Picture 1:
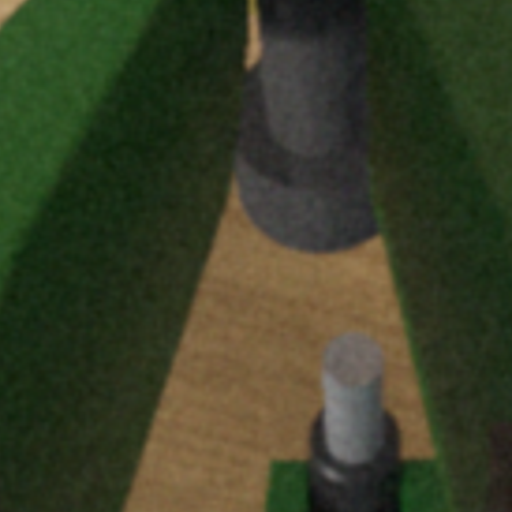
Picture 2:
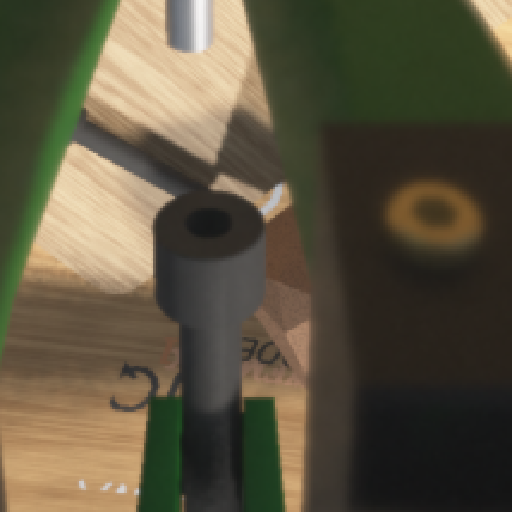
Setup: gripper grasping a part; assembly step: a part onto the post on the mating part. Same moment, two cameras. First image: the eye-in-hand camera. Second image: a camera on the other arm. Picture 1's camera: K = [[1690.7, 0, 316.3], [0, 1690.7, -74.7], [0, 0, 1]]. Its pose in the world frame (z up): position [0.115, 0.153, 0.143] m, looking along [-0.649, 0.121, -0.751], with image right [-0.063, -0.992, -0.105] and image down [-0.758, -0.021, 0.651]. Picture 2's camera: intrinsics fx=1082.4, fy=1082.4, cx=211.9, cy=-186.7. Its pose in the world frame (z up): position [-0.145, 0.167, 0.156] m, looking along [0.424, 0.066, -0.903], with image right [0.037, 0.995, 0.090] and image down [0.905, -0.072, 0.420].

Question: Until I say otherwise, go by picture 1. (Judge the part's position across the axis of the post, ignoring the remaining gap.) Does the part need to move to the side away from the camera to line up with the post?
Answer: No

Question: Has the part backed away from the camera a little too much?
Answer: Yes
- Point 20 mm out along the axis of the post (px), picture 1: (350, 262)
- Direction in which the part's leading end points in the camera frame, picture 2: [-0.01, -0.96, -0.27]

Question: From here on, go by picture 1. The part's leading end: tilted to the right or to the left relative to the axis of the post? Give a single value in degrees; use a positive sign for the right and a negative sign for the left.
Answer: 1
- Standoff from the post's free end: 33.6 mm
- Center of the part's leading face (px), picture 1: (322, 178)
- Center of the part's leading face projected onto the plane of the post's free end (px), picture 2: (208, 34)

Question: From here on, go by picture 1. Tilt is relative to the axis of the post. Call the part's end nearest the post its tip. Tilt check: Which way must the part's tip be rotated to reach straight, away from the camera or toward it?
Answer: The tip must be rotated 5° toward the camera.

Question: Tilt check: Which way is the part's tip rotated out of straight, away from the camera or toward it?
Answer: The tip is rotated 5° away from the camera.
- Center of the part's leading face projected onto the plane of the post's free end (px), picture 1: (330, 350)
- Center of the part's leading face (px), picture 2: (208, 222)
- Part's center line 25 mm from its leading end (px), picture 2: (210, 356)
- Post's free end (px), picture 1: (352, 359)
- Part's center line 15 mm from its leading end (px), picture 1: (317, 96)
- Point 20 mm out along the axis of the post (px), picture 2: (191, 154)
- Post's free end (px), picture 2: (190, 39)

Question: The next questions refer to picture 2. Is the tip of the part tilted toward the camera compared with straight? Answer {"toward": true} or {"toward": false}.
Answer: {"toward": false}

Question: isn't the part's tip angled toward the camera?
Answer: no
